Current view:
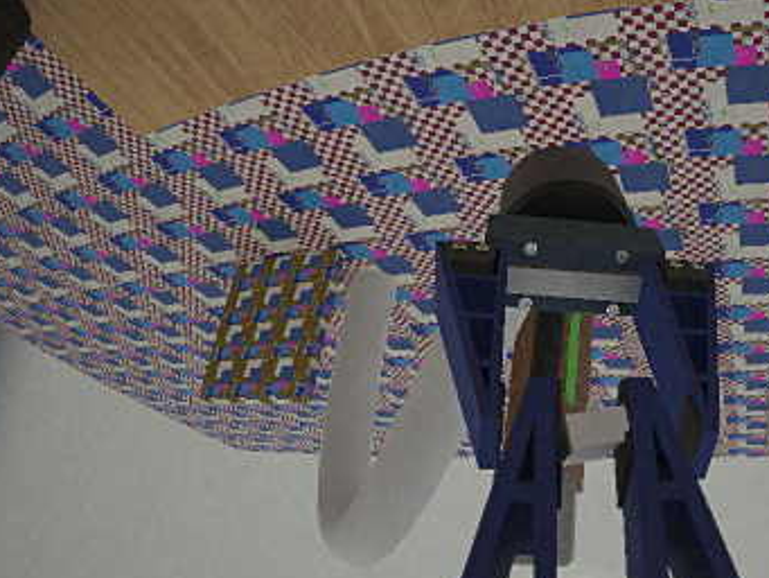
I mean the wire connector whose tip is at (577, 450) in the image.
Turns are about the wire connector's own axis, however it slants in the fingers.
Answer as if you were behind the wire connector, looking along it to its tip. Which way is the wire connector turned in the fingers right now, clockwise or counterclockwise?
Counterclockwise
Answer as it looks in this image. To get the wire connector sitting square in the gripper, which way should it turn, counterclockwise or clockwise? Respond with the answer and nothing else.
Clockwise
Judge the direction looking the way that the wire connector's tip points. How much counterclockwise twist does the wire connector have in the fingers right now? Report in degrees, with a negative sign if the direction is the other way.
10.3
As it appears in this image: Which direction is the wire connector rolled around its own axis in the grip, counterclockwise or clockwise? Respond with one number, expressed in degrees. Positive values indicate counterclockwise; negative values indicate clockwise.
10.3
